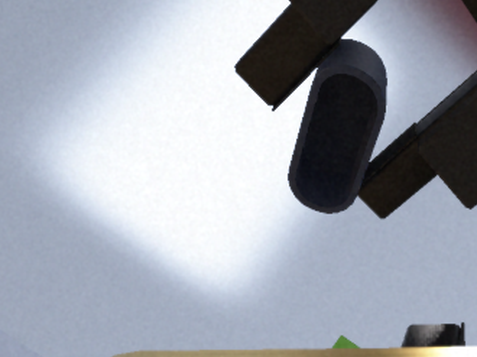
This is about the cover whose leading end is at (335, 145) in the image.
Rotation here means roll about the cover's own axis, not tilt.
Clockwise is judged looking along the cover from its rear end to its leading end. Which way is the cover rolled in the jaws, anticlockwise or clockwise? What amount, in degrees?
26.6° clockwise

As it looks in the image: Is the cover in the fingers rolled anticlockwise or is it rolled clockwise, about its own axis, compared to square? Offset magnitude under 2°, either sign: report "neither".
anticlockwise

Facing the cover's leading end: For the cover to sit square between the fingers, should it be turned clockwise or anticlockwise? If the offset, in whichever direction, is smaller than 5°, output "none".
clockwise

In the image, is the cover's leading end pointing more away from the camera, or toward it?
toward
